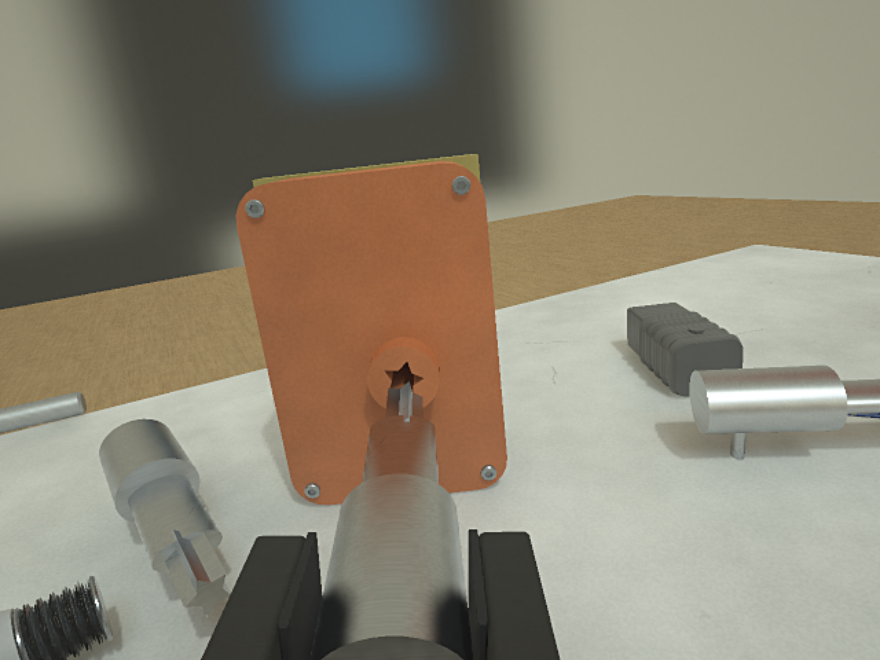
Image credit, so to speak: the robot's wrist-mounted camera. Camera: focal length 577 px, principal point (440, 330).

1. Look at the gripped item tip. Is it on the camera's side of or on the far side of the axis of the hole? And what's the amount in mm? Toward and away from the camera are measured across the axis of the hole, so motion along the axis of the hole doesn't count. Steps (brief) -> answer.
Leading end at (404, 397), hole at (403, 380)
Gap along the axis ≈ 0.2 mm
Pushed straight in, it lands at (404, 396)
Its miss has a component of 15.9 px away from the camera
Scale that way ≈ 3.68 px/mm
Offset = 15.9 / 3.68 = 4.3 mm
Final answer: Far side, 4.3 mm

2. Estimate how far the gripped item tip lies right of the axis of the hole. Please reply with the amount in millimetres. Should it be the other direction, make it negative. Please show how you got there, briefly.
Leading end at (404, 397), hole at (403, 380)
Gap along the axis ≈ 0.2 mm
Pushed straight in, it lands at (404, 396)
Its miss has a component of 2.8 px right
Scale that way ≈ 4.0 px/mm
Offset = 2.8 / 4.0 = 0.7 mm
Final answer: 0.7

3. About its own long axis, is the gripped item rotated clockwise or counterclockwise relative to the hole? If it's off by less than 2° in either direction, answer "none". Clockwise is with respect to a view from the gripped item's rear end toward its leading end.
Clockwise

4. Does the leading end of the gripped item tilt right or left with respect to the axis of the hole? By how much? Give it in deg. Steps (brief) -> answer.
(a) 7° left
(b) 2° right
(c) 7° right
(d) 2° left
Leading end at (404, 397)
50 mm back along its center line: (398, 522)
If it were straight, that would be at (389, 519)
The difference has a component of 9.1 px right
At about 5.93 px/mm, that's 9.1 / 5.93 = 1.5 mm
Its rear end leans asin(1.5 / 50) = 2° that way, so its leading end points left
Final answer: d

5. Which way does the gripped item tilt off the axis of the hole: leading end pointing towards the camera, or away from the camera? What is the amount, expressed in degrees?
0°

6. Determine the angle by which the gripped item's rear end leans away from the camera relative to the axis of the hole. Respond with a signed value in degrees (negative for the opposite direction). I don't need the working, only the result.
0
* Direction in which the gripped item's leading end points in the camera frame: [-0.04, -0.31, 0.95]
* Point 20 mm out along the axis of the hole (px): (398, 416)
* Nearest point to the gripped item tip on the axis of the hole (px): (403, 380)
